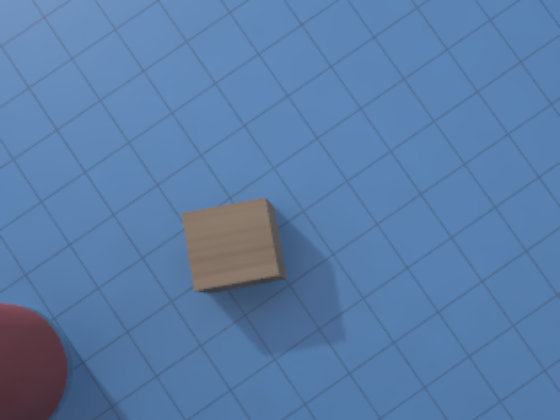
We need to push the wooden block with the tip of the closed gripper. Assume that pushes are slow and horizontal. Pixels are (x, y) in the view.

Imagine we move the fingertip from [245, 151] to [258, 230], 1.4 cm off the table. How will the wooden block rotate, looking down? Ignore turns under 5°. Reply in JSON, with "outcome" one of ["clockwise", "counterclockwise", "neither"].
{"outcome": "clockwise"}
